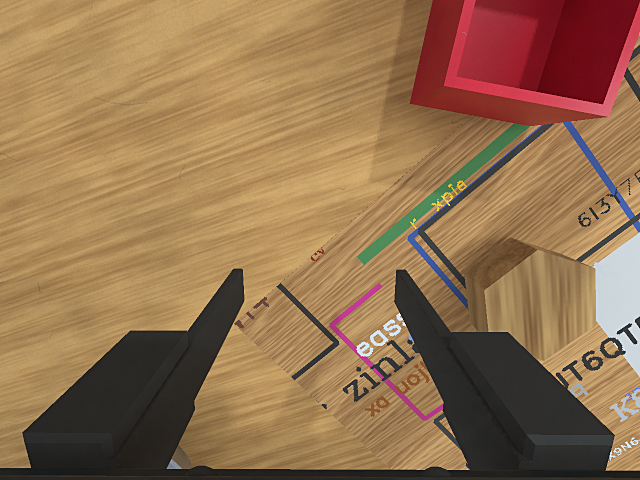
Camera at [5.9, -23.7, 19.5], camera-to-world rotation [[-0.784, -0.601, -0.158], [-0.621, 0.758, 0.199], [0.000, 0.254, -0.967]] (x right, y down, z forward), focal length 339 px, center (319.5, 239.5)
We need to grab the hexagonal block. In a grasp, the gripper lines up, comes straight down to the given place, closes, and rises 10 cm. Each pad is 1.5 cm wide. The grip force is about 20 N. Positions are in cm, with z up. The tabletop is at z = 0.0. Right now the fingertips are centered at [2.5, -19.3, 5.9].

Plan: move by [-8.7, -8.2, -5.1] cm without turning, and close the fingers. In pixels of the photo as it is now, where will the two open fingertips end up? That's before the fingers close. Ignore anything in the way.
[473, 234] and [587, 234]

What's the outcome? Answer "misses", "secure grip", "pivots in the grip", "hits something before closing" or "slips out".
slips out

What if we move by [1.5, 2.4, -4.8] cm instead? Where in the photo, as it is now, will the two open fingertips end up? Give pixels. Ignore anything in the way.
[217, 268] and [330, 269]

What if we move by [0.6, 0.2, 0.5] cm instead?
[227, 284] and [384, 285]

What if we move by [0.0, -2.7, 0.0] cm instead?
[281, 237] and [438, 238]

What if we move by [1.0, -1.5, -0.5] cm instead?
[246, 242] and [397, 242]

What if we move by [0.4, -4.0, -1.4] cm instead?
[296, 201] and [442, 202]

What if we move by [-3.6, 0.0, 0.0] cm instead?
[310, 332] and [456, 333]
